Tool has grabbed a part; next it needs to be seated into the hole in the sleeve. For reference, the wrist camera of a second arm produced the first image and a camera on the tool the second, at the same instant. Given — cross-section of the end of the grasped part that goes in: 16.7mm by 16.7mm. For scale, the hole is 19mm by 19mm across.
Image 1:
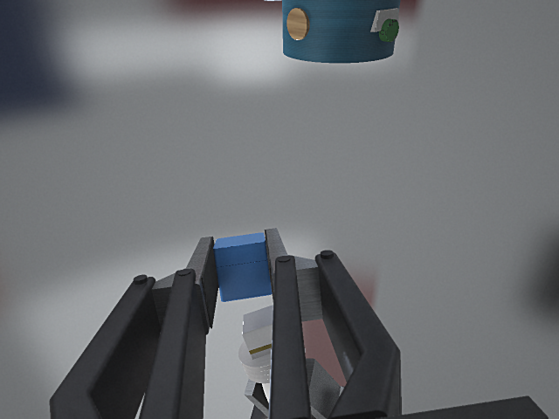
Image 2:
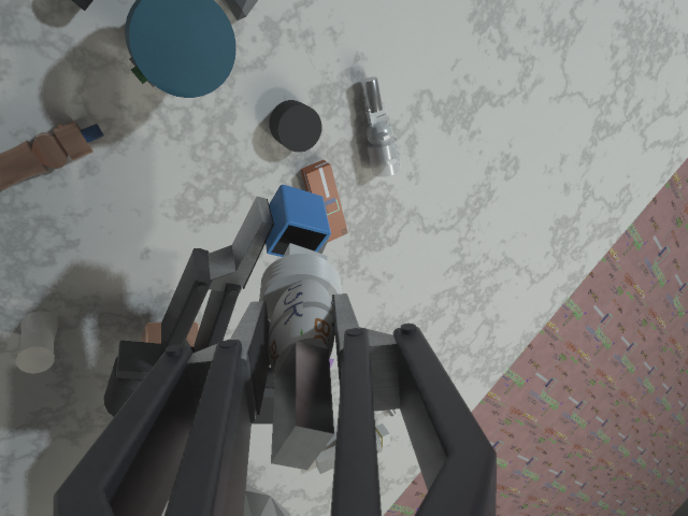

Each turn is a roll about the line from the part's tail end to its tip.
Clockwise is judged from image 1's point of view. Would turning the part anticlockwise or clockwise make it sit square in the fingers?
Clockwise
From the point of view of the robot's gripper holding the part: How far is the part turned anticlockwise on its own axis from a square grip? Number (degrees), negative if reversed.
-28
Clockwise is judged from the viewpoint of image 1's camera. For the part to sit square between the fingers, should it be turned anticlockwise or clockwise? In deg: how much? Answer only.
Clockwise, 28°
